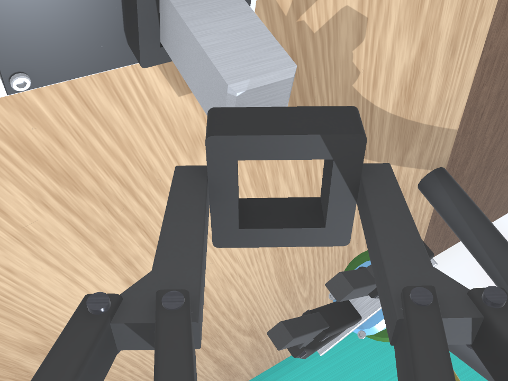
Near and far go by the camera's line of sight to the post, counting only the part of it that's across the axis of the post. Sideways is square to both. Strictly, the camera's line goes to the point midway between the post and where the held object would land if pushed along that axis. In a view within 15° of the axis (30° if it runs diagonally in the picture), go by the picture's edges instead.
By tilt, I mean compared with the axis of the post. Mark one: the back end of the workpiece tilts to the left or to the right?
left
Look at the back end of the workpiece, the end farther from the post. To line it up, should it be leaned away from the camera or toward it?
Away
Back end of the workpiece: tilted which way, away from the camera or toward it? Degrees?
Toward the camera, 26°
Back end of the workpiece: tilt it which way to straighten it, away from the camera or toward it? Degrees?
Away from the camera, 26°
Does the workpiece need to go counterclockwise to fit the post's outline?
No
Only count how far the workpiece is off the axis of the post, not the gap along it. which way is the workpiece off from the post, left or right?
left
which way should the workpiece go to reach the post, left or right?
right
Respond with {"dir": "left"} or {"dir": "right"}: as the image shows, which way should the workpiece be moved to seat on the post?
{"dir": "right"}
